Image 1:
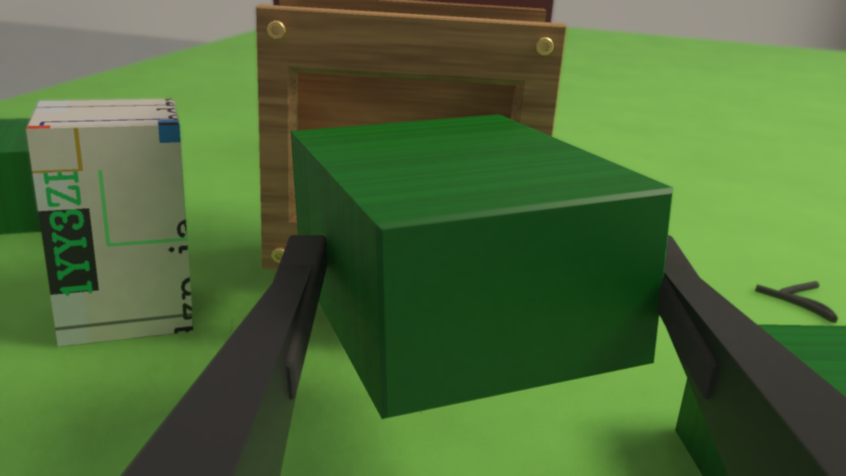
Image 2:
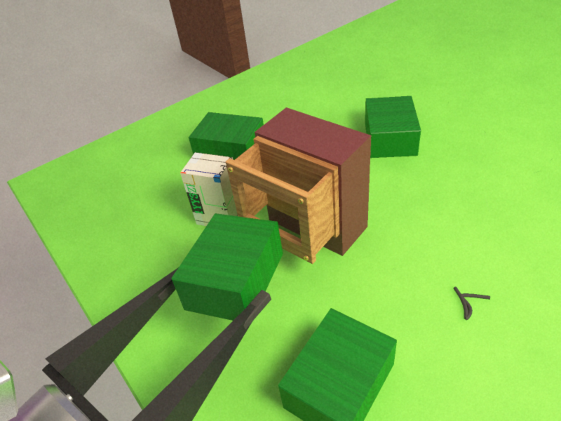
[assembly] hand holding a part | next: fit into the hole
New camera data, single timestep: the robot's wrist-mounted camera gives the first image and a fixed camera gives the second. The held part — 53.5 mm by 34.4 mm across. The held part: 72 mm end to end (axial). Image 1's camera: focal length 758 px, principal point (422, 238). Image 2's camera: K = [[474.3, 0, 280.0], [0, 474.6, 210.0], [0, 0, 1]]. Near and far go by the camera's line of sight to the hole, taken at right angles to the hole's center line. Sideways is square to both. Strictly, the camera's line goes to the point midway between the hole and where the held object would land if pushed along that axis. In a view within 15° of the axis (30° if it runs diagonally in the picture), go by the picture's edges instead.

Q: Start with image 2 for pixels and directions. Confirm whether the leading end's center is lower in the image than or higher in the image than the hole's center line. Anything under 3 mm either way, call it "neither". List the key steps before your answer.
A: Leading end at (249, 233), hole at (268, 213)
Gap along the axis ≈ 24.8 mm
Pushed straight in, it lands at (268, 214)
Its miss has a component of 1.3 px down in the image
Scale that way ≈ 1.21 px/mm
Offset = 1.3 / 1.21 = 1.1 mm
Answer: neither

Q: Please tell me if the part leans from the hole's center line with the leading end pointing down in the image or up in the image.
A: Up

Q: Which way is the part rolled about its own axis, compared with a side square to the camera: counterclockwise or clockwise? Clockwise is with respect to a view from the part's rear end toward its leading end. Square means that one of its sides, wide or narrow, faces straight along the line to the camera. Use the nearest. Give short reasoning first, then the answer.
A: Across its leading end, its midline runs from (220, 228) to (279, 237)
Square to the camera, that would run from (221, 217) to (277, 248)
So it's rolled about 30° counterclockwise
Answer: Counterclockwise

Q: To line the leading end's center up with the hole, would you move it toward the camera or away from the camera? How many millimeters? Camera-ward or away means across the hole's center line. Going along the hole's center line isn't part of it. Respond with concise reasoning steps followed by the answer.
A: Image 2: leading end at (249, 233), hole at (268, 213)
Image 1: leading end at (399, 189), hole at (402, 153)
Let g be the gap along the axis, d the offset away from image 2's camera, and s the offset downward in image 2
s ≈ 1.1 mm
In image 2 it looks 22.2 mm out along the axis: 0.86 g + 0.51 d = 22.2
In image 1 it looks 8.9 mm out along the axis: 0.29 g + 0.78 d + 0.56 s = 8.9
Solving: g = 25.0 mm, d = 1.3 mm
Answer: Toward, 1.3 mm

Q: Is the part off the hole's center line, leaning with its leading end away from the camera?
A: Yes

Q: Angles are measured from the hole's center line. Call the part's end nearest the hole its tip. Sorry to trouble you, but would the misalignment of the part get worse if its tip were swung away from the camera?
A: Yes
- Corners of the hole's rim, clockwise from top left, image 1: (294, 73), (516, 87), (501, 227), (295, 216)
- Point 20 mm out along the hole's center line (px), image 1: (400, 176)
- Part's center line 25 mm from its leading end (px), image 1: (434, 218)
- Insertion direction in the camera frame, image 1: [0.00, -0.39, 0.92]
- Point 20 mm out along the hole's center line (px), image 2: (253, 227)
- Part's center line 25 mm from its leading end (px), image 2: (237, 254)
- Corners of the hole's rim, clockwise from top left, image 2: (237, 181), (295, 208), (299, 244), (245, 216)
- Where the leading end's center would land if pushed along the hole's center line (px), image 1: (402, 160)

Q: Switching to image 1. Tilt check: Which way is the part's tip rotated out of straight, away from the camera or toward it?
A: The tip is rotated 5° away from the camera.

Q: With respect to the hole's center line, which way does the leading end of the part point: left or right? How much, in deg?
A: Left, 19°

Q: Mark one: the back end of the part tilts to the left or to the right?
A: right
